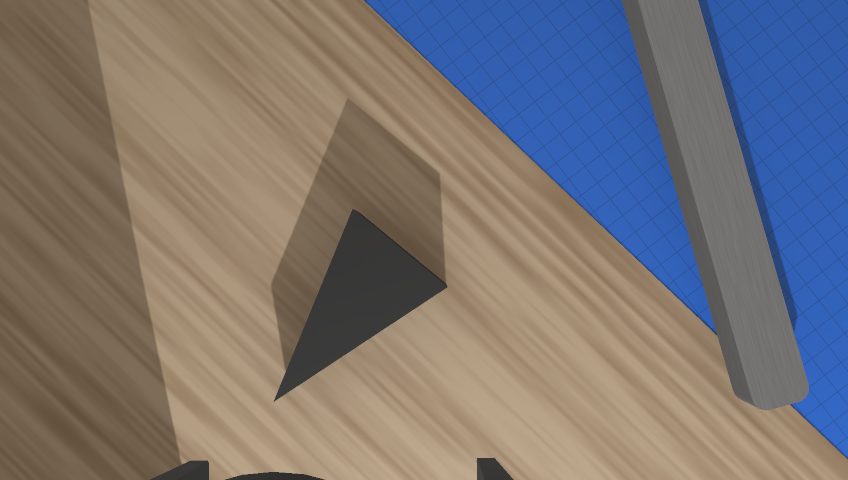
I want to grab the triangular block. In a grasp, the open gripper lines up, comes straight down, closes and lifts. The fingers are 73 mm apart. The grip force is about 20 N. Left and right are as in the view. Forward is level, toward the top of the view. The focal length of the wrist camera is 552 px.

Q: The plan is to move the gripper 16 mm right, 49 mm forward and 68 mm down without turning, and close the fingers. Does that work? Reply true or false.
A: true

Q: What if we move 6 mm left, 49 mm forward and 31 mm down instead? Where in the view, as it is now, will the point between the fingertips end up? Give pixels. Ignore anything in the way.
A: (338, 289)

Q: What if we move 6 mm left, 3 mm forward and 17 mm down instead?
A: (330, 441)

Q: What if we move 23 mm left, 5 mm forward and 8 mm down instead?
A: (266, 446)

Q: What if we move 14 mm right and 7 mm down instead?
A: (394, 466)
